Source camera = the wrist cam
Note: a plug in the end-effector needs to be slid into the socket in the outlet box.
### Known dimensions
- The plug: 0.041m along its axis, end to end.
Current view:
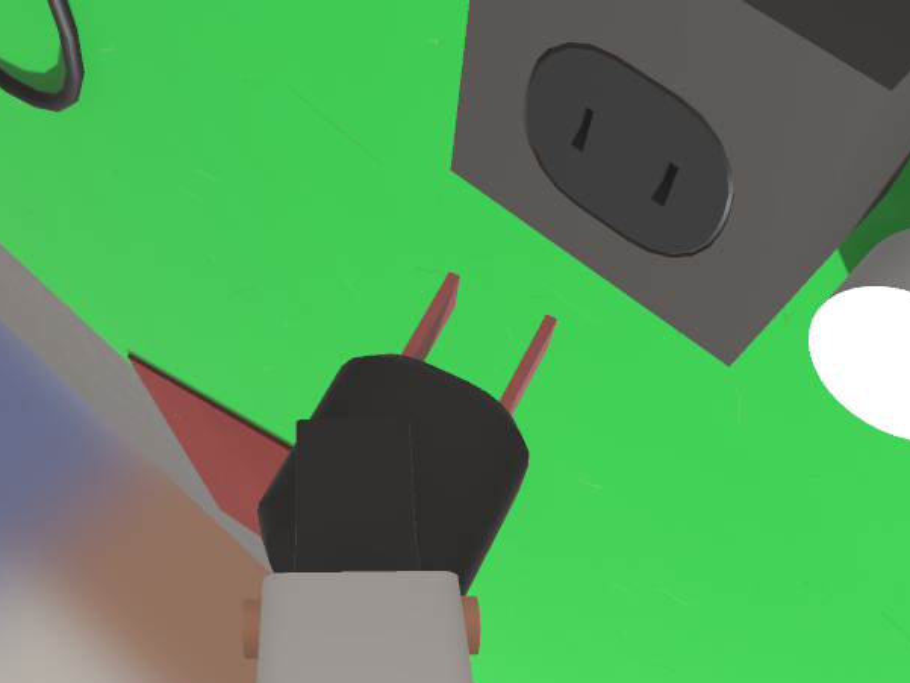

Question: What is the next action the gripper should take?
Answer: Swing the plug's back end 13.9 degrees toward the top of the picture and 5.5 degrees to the far side, pivoting on its tip. Shift the plug 3 mm toward the top of the picture and 5 mm to the near side. Then guide it straight in.
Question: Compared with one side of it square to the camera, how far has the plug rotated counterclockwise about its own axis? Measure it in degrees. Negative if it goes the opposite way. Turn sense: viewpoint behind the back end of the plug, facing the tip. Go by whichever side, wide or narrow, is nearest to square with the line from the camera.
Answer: 9.1
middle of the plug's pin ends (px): [500, 308]
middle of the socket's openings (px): [622, 155]
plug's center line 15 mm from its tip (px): [446, 404]
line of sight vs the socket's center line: 50.6 degrees
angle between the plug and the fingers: 28.5 degrees
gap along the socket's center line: 24 mm
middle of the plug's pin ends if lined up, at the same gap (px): [500, 274]
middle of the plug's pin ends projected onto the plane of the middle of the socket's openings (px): [618, 192]
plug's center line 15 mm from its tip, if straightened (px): [419, 388]
